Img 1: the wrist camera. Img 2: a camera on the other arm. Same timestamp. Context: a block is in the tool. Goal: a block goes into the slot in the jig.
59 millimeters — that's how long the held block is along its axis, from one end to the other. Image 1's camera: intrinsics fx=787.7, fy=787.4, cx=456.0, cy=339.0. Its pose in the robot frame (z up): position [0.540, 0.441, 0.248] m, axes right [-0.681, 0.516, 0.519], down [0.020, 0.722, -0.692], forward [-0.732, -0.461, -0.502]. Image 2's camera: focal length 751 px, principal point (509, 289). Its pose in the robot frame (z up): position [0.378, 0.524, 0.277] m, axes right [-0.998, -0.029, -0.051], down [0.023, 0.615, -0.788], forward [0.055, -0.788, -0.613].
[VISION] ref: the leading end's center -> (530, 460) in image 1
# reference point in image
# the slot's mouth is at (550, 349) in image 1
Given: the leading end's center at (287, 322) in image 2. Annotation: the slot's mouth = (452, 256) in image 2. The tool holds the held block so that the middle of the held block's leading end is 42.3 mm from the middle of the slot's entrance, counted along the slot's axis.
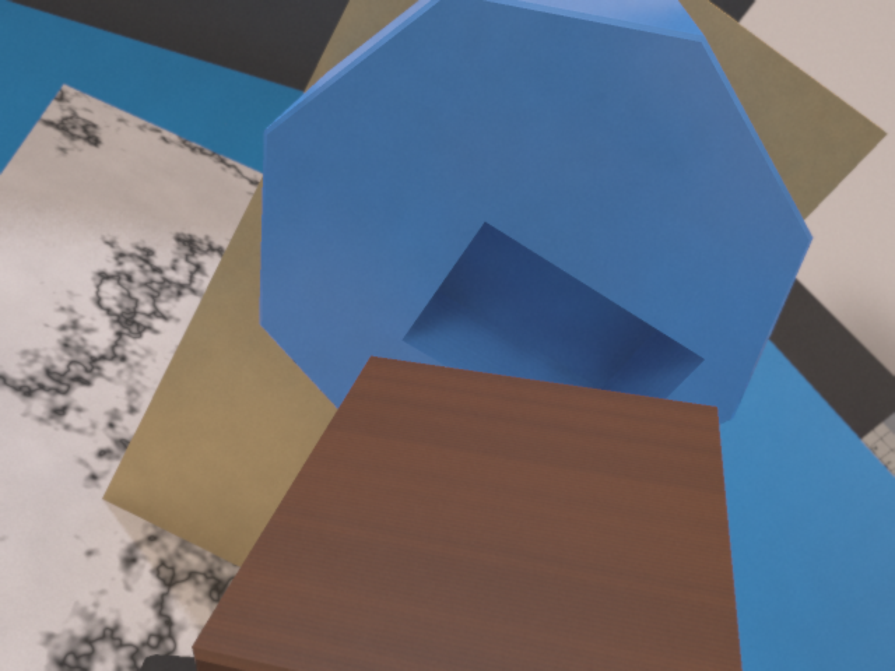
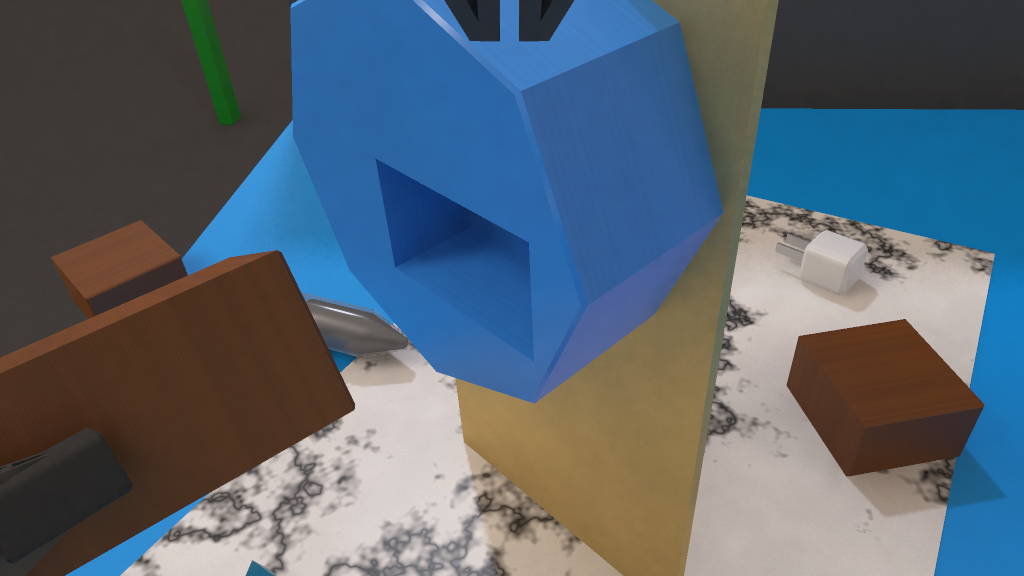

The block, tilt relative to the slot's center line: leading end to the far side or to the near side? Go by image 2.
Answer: near side
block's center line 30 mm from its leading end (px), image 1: (497, 597)
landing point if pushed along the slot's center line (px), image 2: (438, 241)
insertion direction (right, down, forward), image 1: [0.12, -0.52, 0.84]
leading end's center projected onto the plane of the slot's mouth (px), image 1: (538, 331)
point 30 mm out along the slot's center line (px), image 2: (349, 314)
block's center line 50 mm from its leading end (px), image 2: (44, 442)

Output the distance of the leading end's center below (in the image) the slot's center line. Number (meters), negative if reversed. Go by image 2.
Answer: -0.0049

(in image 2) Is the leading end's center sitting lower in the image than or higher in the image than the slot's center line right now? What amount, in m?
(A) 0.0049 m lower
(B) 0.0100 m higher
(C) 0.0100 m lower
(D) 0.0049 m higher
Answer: D

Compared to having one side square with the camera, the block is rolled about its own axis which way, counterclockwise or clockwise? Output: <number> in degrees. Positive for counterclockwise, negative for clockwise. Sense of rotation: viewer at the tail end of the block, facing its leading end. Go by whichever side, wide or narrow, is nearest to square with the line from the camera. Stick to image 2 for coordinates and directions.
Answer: -8
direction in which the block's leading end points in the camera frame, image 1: [0.22, -0.50, 0.84]
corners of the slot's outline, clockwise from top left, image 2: (375, 158), (528, 242), (534, 362), (395, 267)

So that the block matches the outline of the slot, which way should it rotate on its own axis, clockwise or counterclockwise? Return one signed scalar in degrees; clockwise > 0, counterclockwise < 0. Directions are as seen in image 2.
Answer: 30

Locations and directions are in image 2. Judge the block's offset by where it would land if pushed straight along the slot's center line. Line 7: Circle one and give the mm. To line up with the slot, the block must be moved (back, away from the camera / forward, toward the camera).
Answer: Forward, toward the camera, 2.2 mm
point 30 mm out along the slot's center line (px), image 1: (547, 436)
